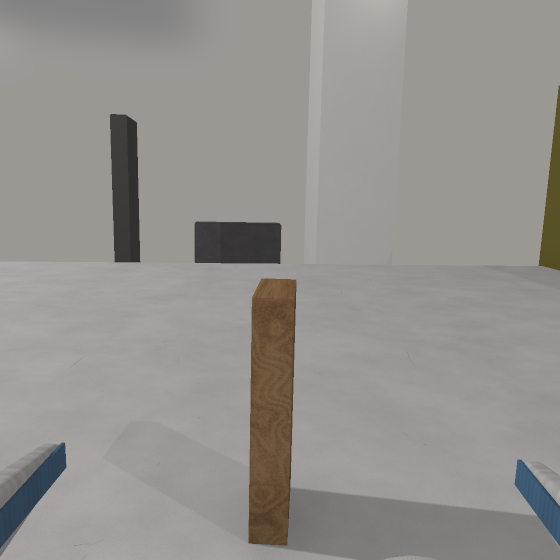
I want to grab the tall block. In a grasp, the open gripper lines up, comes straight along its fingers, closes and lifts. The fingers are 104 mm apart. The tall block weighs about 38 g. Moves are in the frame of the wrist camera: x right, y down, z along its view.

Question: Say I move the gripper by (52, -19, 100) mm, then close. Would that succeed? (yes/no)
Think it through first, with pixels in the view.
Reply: Open fingertips: (284, 331) and (531, 338)
Their height above the table: 79 mm
Way in: a finger hits the tall block at (281, 360).
Answer: no
